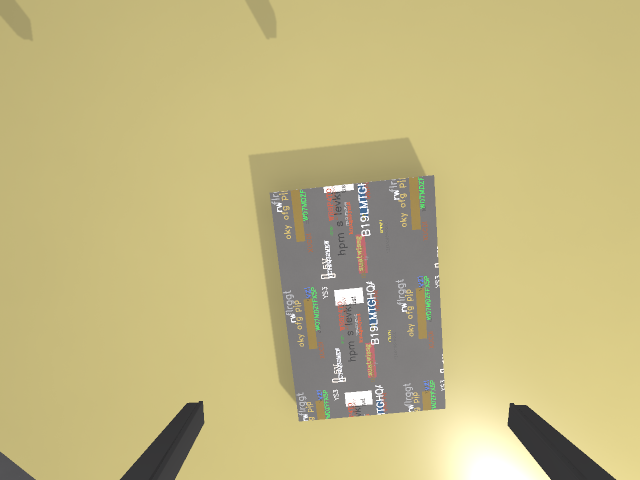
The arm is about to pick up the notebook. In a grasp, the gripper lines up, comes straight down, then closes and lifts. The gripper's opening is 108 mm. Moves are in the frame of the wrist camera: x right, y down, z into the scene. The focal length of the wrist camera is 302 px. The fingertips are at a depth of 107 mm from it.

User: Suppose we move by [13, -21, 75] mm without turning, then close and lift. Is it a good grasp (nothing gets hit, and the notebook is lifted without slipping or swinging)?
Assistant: Yes
